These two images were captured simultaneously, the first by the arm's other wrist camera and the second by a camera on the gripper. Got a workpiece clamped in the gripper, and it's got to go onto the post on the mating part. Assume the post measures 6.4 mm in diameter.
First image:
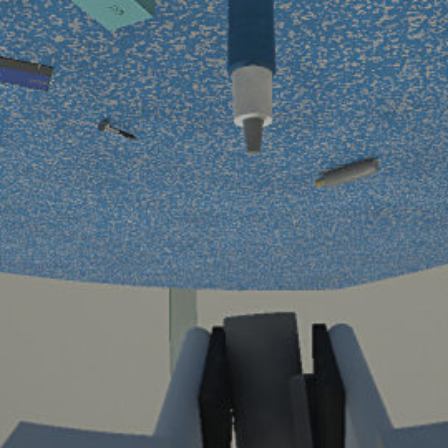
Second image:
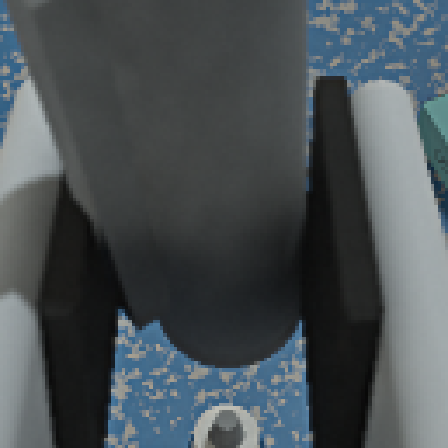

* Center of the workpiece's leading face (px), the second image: (230, 300)
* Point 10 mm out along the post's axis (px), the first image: (255, 220)
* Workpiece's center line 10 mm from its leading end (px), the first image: (266, 384)
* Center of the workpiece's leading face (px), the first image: (259, 315)
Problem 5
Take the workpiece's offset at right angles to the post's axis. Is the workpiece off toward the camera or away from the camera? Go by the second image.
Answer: away from the camera
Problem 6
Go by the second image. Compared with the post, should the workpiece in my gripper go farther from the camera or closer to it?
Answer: It should go closer to the camera.
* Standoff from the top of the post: 23 mm
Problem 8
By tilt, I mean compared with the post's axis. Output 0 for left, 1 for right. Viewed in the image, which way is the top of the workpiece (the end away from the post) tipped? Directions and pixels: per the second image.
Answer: 0
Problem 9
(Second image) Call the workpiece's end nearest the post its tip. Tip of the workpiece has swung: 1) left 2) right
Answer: 2
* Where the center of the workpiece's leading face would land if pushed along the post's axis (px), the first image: (253, 157)
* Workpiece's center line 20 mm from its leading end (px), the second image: (211, 166)
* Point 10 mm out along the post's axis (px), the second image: (227, 385)
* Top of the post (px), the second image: (226, 419)
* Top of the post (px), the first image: (253, 153)
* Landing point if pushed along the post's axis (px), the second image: (228, 397)
